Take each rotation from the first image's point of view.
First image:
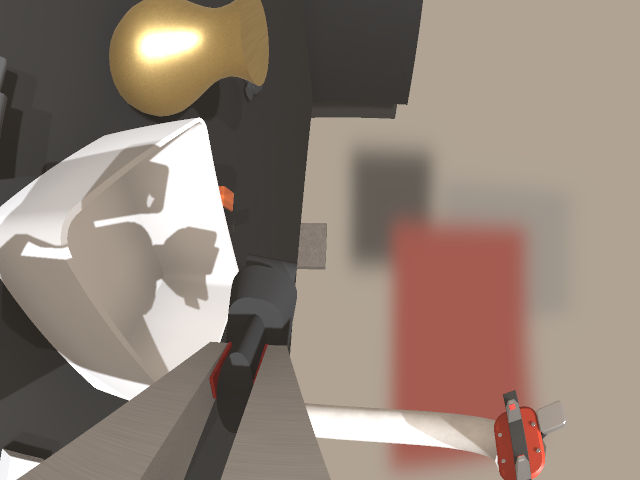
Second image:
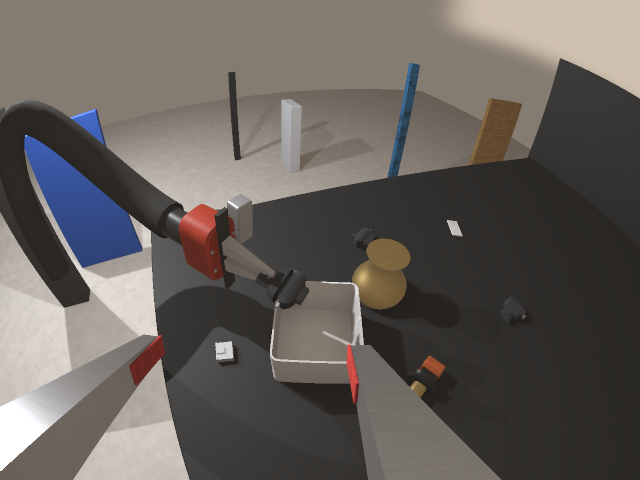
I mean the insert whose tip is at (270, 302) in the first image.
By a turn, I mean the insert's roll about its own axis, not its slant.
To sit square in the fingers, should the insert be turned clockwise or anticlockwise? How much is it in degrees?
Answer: Anticlockwise, 11°
